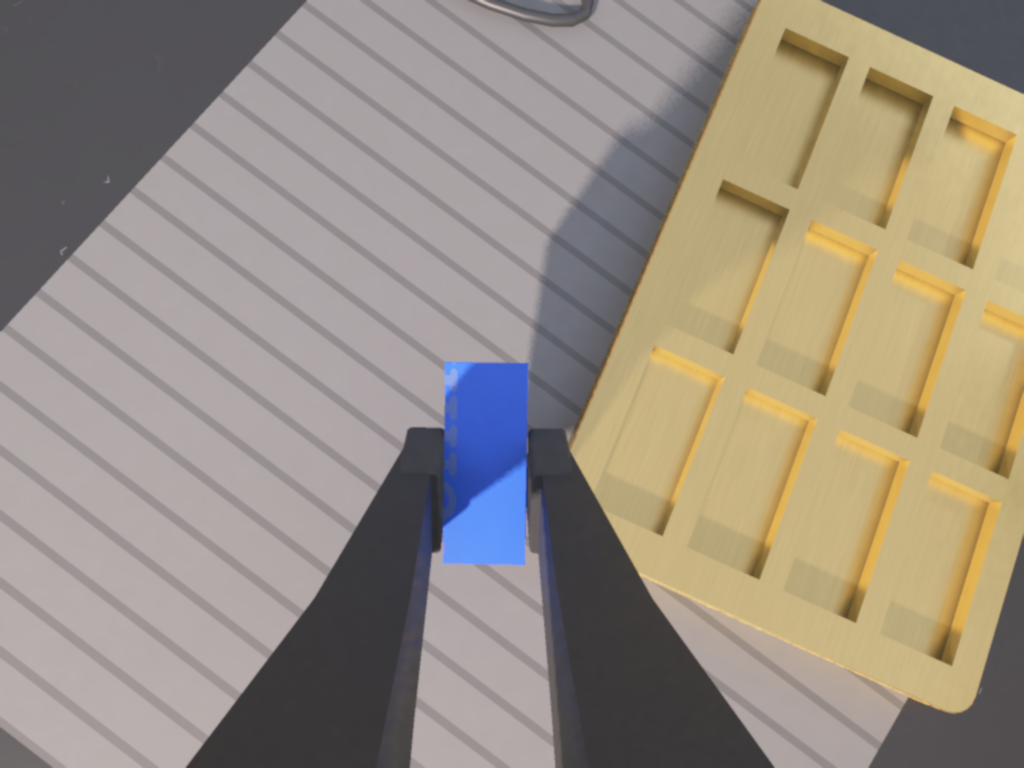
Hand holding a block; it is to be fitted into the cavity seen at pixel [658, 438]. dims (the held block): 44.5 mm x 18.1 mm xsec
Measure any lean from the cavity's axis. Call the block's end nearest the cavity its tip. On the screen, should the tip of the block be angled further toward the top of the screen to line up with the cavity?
No

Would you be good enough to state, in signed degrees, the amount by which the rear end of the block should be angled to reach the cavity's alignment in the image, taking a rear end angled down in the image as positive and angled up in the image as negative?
-11°

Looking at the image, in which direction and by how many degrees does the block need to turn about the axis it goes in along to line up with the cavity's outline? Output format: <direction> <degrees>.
clockwise 23

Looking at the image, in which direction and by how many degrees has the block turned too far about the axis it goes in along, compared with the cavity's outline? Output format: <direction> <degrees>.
counterclockwise 23

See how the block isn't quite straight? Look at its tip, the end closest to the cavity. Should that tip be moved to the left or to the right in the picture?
Left

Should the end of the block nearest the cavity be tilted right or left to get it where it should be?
left

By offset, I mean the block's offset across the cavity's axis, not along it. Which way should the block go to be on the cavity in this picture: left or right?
right

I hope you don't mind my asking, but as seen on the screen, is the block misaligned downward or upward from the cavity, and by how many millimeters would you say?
Downward, 5 mm

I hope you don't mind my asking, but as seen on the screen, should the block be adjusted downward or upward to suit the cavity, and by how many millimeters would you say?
Upward, 5 mm

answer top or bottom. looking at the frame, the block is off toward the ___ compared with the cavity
bottom
